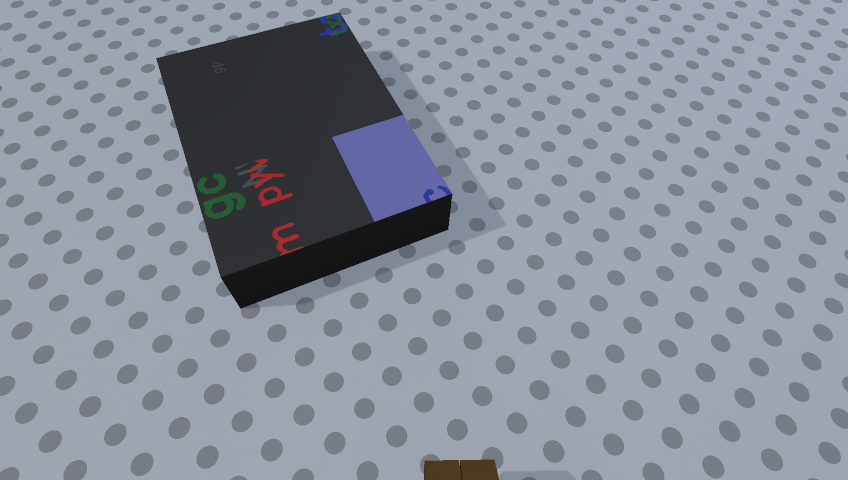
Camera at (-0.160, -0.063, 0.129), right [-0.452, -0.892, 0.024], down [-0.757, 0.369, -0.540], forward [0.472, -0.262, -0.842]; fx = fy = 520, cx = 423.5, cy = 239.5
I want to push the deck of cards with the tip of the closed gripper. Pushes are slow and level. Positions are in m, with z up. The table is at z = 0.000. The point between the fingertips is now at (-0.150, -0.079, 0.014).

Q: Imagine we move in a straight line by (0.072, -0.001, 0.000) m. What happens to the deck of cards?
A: It slides along with almost no turn.

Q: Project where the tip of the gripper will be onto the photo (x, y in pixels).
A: (333, 217)

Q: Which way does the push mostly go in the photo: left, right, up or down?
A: up

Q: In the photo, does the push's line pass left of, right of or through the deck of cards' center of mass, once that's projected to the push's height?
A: Through it
